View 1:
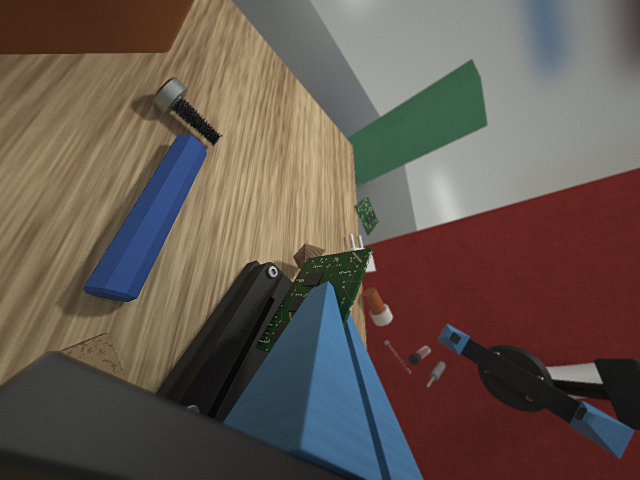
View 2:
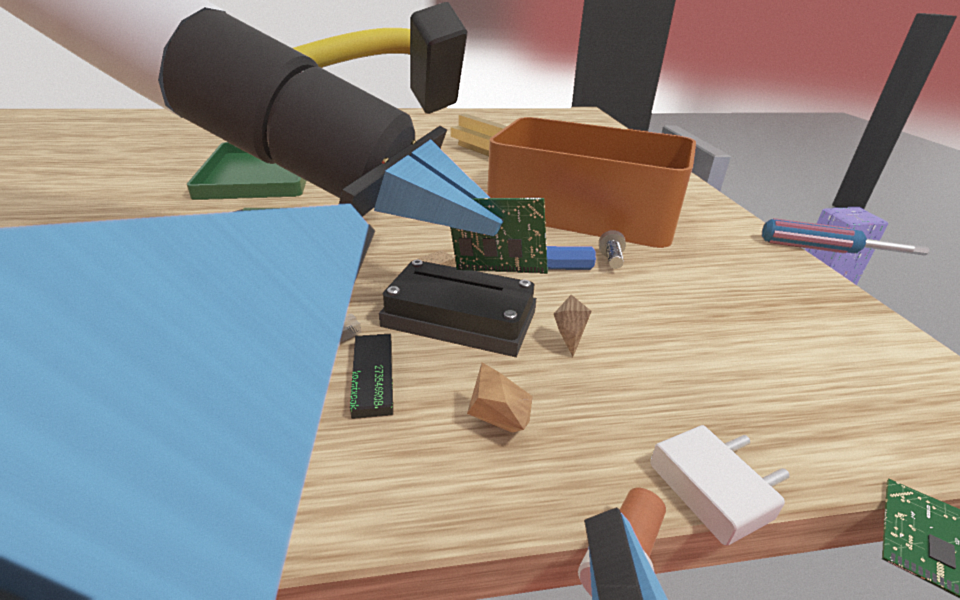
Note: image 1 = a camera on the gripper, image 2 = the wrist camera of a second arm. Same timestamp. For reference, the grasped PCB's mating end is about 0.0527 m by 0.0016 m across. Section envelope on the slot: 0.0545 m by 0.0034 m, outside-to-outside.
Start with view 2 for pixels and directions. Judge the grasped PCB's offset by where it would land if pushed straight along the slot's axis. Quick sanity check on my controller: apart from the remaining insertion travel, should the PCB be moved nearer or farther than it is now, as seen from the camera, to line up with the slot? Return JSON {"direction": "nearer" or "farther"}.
{"direction": "farther"}
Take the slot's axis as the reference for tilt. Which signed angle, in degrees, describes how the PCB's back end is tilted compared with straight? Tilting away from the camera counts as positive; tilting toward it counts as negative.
+3°
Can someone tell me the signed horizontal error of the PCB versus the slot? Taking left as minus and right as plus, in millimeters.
+25 mm
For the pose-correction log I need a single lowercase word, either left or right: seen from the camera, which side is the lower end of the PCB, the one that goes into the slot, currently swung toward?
right
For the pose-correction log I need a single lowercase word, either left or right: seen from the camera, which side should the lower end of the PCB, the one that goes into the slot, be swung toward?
left
